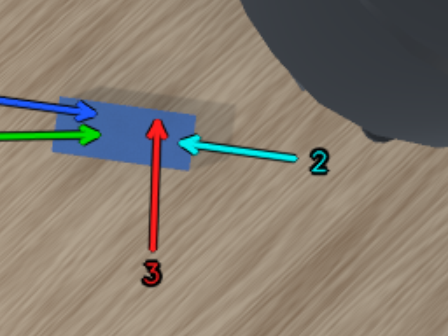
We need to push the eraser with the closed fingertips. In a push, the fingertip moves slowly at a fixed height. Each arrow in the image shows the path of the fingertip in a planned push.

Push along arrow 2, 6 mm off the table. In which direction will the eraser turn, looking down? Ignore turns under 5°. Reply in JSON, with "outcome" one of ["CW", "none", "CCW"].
{"outcome": "none"}
